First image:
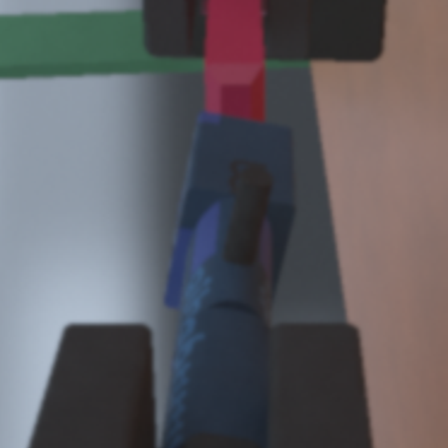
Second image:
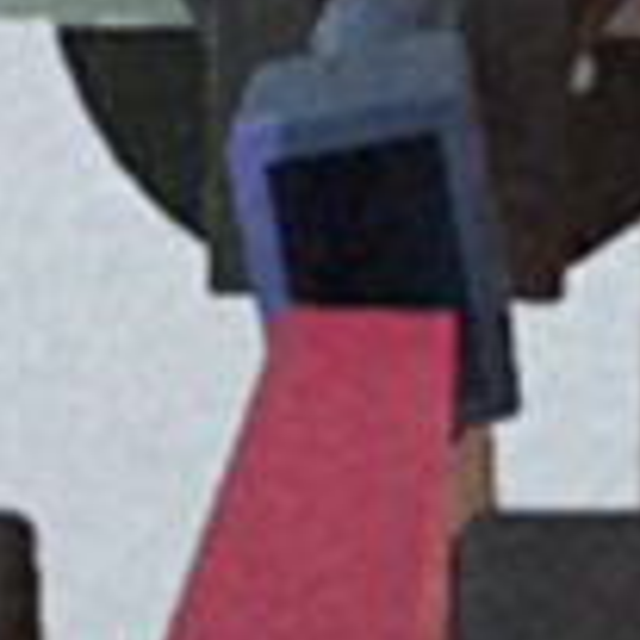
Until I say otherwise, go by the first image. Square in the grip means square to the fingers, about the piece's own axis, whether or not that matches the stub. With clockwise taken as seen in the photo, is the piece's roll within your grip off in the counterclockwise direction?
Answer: No
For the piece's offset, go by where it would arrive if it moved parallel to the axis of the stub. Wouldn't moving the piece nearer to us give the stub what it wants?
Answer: Yes
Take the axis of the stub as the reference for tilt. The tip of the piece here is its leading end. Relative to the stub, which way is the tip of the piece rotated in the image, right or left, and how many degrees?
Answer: Right, 3 degrees
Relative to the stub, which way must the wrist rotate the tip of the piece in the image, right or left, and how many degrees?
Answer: Left, 3 degrees
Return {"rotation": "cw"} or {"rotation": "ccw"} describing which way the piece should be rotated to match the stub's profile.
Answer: {"rotation": "ccw"}
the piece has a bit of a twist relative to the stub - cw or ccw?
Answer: cw
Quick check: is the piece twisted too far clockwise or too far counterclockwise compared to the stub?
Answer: clockwise
